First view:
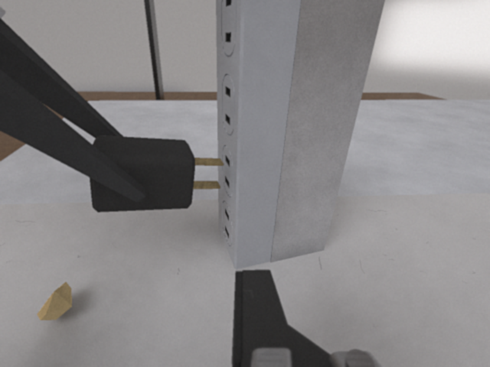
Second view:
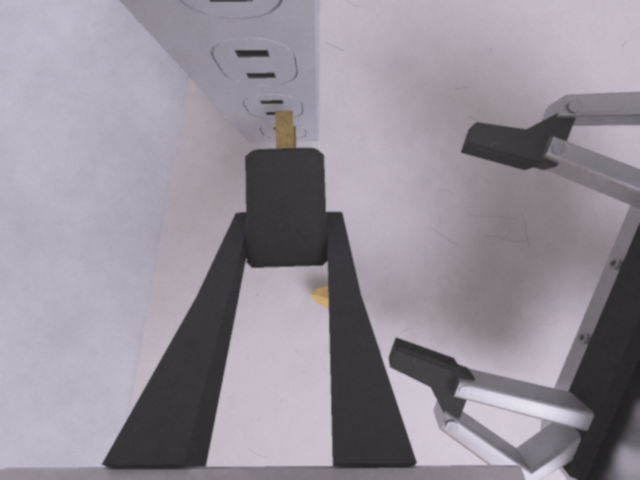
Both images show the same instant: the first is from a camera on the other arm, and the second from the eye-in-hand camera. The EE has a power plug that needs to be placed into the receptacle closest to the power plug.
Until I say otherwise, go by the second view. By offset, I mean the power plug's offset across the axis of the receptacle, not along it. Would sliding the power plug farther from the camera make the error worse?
No
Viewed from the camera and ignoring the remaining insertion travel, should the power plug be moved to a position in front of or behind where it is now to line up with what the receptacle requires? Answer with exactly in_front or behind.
behind
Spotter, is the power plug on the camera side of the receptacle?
Yes
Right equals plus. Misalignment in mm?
4.5 mm
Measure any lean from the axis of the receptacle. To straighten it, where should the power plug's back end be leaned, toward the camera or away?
It should be leaned away from the camera.
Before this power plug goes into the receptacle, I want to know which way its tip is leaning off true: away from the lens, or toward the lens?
Away from the lens
